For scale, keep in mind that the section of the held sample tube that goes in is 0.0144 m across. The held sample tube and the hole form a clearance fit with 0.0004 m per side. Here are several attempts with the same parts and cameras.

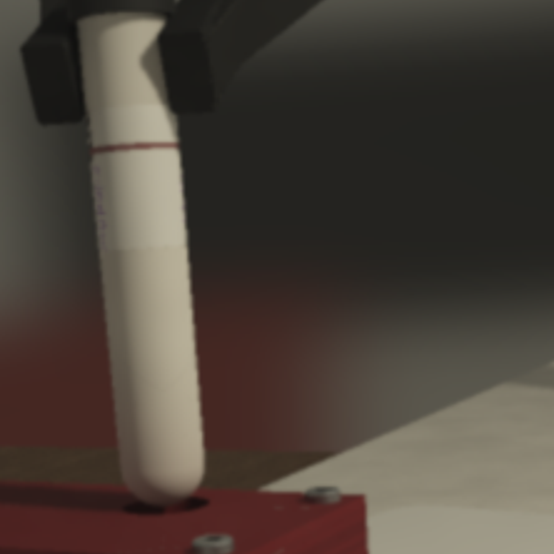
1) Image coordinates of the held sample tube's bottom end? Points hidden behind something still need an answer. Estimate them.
(165, 504)

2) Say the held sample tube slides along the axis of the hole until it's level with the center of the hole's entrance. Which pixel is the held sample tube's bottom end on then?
(166, 505)

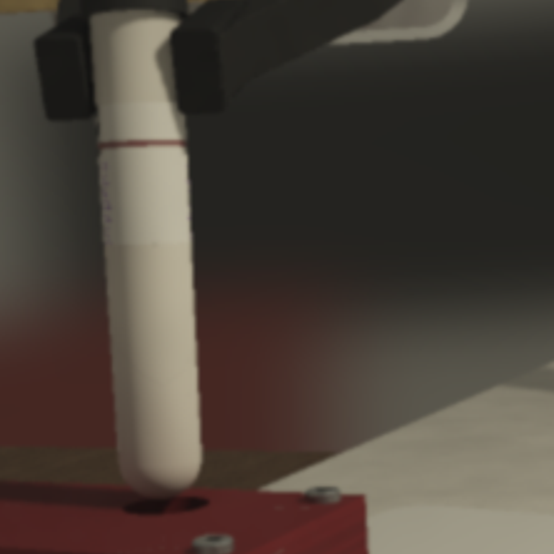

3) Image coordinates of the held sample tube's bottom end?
(161, 497)

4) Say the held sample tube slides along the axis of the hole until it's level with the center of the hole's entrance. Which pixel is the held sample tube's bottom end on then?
(162, 502)

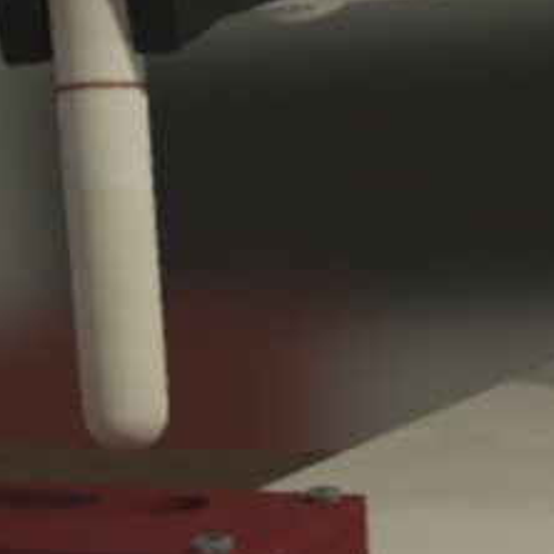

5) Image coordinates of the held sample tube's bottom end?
(128, 451)

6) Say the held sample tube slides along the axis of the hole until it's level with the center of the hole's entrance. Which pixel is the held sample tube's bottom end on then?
(134, 506)

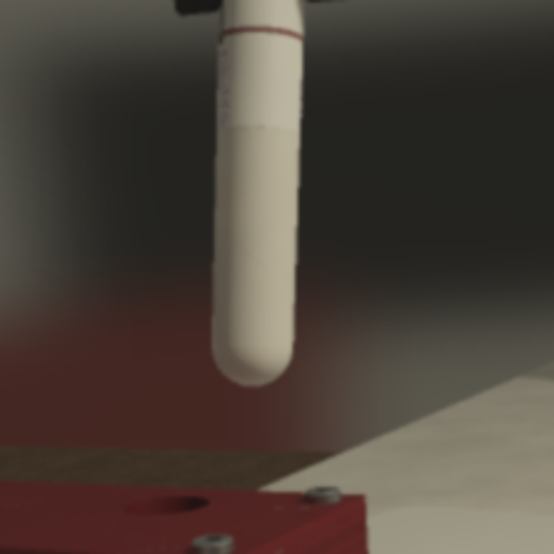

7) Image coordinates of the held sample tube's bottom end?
(251, 385)

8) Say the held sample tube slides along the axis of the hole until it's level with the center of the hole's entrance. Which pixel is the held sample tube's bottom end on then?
(258, 485)

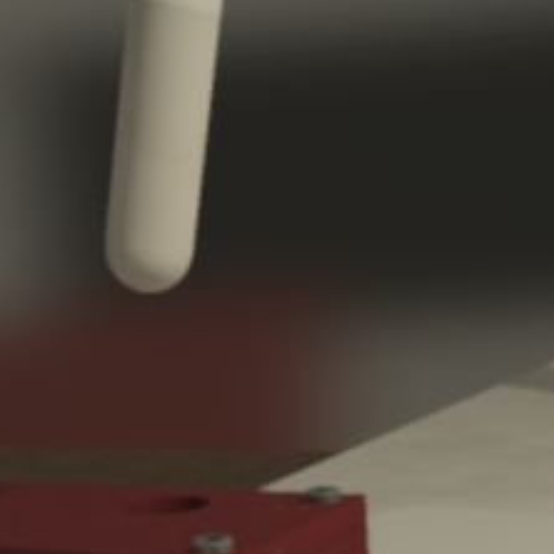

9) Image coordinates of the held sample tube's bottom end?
(144, 291)

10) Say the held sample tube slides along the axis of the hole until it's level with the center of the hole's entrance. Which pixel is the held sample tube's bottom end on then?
(163, 507)

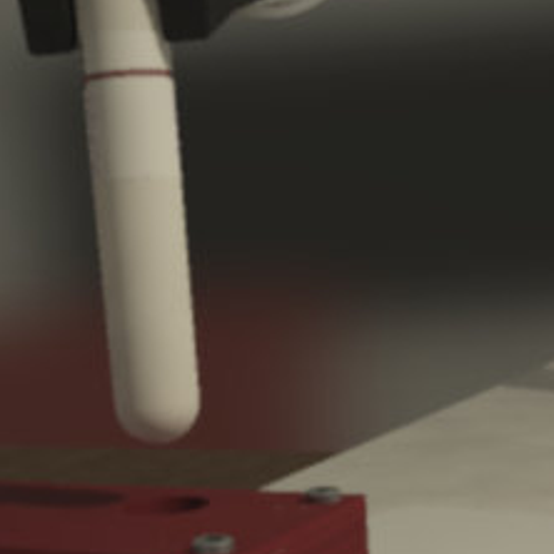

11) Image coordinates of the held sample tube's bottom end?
(160, 442)

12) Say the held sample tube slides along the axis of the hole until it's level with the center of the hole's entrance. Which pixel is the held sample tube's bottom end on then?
(166, 505)

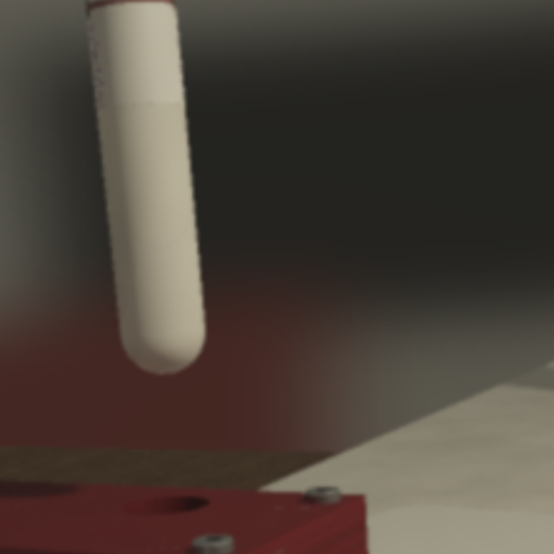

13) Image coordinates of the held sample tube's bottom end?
(166, 372)

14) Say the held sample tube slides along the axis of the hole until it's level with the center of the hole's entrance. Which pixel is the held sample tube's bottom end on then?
(177, 500)

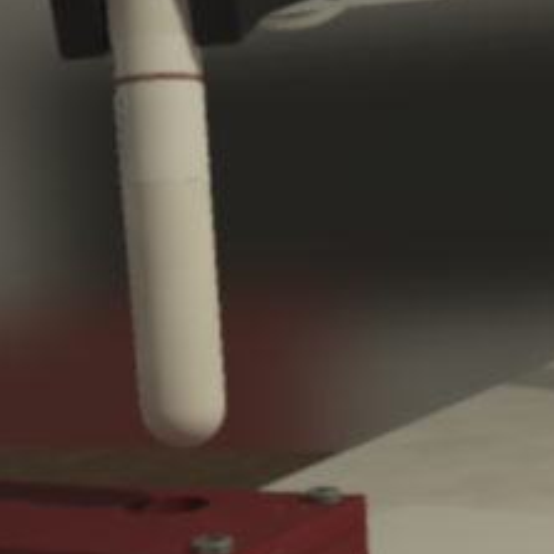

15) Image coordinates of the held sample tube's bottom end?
(185, 446)

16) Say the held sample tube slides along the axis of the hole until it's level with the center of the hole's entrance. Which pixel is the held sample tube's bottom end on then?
(190, 504)
